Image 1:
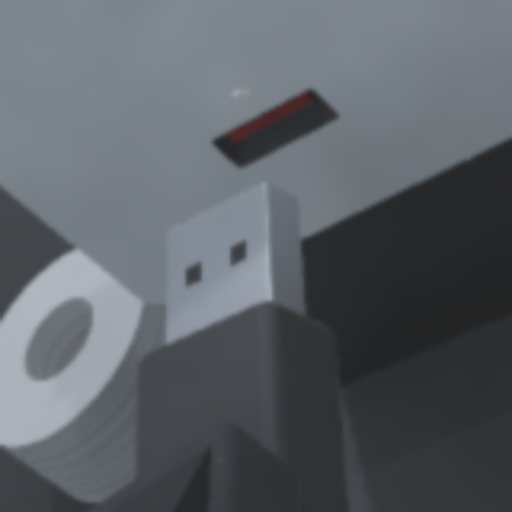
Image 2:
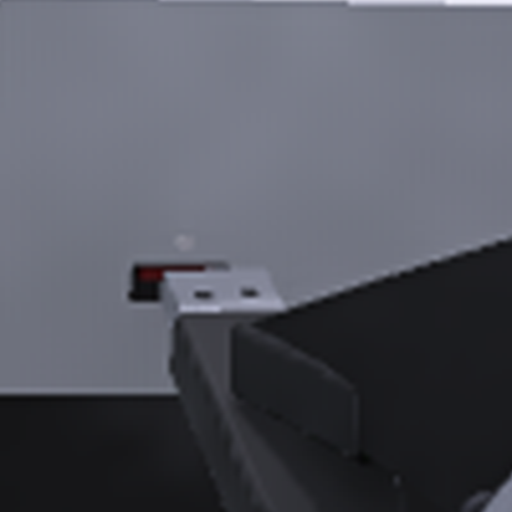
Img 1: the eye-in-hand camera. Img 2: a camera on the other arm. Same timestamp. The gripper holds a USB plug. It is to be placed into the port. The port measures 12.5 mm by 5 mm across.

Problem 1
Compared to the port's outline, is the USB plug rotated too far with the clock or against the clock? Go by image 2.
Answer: against

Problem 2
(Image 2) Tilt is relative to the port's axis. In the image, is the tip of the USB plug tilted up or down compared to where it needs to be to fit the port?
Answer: up

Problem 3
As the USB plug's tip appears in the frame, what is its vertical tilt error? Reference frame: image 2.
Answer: Tip tilted up

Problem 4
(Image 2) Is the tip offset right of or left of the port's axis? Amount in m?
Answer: Left, 0.0010 m

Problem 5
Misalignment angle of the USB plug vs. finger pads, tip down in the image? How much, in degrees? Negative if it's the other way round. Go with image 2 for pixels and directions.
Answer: -18.1

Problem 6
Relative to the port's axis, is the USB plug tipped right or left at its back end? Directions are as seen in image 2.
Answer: Left

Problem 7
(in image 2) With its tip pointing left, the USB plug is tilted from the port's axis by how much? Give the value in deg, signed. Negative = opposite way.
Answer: -5.4

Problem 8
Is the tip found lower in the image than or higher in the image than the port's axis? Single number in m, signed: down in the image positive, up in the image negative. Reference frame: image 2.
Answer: -0.0046

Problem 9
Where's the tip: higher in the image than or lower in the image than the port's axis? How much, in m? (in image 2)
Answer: Higher, 0.0046 m

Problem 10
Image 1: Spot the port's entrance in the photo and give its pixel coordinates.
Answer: (274, 129)

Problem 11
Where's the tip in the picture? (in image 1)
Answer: (232, 212)

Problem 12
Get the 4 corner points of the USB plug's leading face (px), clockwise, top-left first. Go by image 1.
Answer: (166, 228), (265, 178), (299, 196), (200, 245)

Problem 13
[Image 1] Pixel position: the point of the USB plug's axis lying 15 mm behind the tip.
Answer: (236, 379)

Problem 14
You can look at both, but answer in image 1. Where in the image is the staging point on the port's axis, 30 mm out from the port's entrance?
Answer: (272, 400)

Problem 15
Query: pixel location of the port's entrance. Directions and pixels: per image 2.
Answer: (179, 283)

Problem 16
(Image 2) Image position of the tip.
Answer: (212, 285)

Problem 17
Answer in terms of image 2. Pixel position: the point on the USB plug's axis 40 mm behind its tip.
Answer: (308, 488)

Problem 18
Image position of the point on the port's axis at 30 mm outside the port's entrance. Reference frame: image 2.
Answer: (272, 375)

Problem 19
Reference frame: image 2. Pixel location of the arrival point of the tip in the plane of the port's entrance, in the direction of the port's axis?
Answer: (174, 247)

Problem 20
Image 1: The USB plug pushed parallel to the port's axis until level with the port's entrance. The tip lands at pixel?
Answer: (236, 107)
